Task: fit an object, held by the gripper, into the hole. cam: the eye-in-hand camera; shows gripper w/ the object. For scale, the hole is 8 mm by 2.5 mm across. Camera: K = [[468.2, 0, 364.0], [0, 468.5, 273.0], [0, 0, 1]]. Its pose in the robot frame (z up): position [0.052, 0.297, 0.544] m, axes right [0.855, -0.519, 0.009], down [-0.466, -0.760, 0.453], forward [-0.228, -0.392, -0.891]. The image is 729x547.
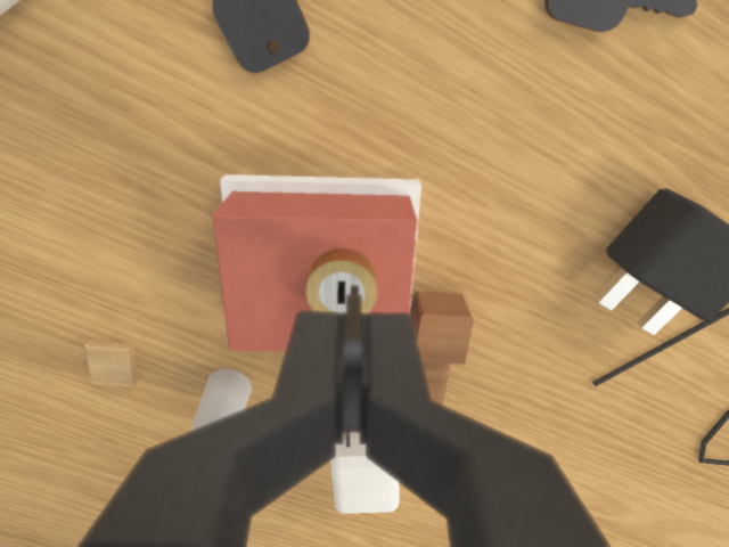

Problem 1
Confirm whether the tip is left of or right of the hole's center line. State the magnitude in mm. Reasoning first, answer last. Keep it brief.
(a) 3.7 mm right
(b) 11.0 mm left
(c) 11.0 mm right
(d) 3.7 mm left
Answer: Tip at (354, 288), hole at (341, 292)
Gap along the axis ≈ 7.8 mm
Pushed straight in, it lands at (355, 276)
Its miss has a component of 12.6 px right
Scale that way ≈ 3.39 px/mm
Offset = 12.6 / 3.39 = 3.7 mm
So: a

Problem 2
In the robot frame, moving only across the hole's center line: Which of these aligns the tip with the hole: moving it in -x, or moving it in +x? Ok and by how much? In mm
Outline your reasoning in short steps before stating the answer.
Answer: Move right ≈ -3.7 mm, along [0.82, -0.57, 0.00]
Move away from the camera ≈ 5.8 mm, along [-0.57, -0.82, 0.00]
x: -3.7 × 0.82 + 5.8 × -0.57 = -6.3 mm
So: -x, 6.3 mm

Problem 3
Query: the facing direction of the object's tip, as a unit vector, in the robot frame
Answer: [0.00, 0.00, -1.00]

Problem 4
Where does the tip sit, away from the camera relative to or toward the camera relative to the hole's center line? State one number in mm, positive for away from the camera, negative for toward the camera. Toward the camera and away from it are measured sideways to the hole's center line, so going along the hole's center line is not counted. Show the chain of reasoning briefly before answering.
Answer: Tip at (354, 288), hole at (341, 292)
Gap along the axis ≈ 7.8 mm
Pushed straight in, it lands at (355, 276)
Its miss has a component of 17.4 px toward the camera
Scale that way ≈ 2.98 px/mm
Offset = 17.4 / 2.98 = 5.8 mm
So: -5.8

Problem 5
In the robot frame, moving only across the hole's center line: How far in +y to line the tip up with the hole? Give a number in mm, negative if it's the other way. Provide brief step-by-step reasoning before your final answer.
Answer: Move right ≈ -3.7 mm, along [0.82, -0.57, 0.00]
Move away from the camera ≈ 5.8 mm, along [-0.57, -0.82, 0.00]
y: -3.7 × -0.57 + 5.8 × -0.82 = -2.6 mm
So: -2.6

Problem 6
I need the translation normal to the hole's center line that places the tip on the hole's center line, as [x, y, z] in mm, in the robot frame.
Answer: [-6.4, -2.7, 0.0]

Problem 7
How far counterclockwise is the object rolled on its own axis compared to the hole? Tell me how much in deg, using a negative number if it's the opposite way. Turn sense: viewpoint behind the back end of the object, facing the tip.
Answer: 0

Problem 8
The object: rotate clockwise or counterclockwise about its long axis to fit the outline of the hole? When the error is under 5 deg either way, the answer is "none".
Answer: none

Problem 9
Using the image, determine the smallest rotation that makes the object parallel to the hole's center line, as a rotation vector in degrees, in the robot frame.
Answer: [0, 0, 0]
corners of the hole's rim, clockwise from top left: (337, 280), (345, 281), (345, 304), (337, 304)
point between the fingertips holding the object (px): (353, 344)
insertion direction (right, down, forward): [-0.01, -0.45, 0.89]
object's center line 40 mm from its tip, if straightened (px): (352, 384)
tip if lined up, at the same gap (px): (340, 306)
